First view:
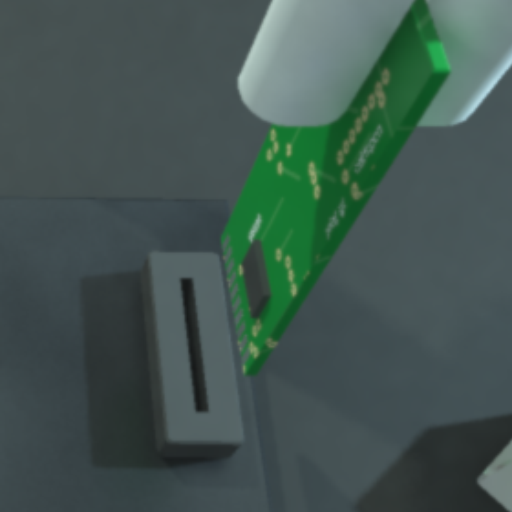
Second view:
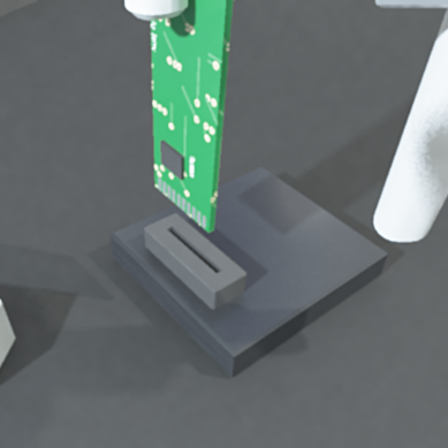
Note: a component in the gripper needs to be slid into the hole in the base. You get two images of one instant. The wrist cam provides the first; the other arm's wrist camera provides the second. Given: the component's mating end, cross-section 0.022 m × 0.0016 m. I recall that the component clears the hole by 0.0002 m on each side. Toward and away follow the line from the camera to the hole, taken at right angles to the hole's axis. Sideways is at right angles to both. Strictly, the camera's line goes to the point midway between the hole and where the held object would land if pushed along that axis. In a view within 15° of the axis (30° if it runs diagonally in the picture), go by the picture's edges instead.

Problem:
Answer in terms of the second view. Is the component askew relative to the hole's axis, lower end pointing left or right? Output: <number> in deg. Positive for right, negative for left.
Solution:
-2

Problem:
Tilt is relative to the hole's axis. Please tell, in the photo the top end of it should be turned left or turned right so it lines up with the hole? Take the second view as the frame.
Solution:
left

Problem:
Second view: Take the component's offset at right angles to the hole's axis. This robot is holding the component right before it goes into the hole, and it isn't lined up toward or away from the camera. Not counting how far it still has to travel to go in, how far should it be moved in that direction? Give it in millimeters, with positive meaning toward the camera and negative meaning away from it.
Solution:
-1.3 mm

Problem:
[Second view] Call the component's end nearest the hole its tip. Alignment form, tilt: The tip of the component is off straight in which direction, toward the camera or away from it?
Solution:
The tip is off straight by 2° away from the camera.

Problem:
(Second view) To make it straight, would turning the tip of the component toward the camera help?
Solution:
Yes

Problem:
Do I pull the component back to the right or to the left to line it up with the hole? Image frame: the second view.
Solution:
right

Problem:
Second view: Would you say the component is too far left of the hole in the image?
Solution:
Yes

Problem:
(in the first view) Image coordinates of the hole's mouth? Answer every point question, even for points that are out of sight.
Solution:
(194, 342)

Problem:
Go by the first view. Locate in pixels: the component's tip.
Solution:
(237, 305)

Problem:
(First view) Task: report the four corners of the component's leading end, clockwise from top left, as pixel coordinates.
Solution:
(220, 238), (231, 239), (255, 376), (244, 376)

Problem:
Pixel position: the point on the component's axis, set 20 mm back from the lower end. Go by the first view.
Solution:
(276, 232)

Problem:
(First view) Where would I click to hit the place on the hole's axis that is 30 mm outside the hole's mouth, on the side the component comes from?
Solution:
(243, 253)

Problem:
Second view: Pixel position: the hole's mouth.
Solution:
(193, 249)

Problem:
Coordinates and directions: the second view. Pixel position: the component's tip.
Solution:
(183, 207)

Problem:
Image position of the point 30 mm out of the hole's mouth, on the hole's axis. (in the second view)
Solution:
(194, 154)

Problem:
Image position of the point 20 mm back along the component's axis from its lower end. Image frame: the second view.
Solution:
(185, 139)

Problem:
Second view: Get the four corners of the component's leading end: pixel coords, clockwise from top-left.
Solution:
(155, 186), (160, 184), (213, 230), (208, 233)

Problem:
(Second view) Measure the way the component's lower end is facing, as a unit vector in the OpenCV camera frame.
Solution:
[-0.11, 0.67, 0.73]

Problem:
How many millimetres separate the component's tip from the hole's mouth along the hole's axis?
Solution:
15.2 mm

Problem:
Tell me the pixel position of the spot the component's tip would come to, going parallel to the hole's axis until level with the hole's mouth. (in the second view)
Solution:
(184, 252)

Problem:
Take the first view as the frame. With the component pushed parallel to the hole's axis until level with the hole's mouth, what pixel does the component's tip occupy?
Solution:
(212, 346)
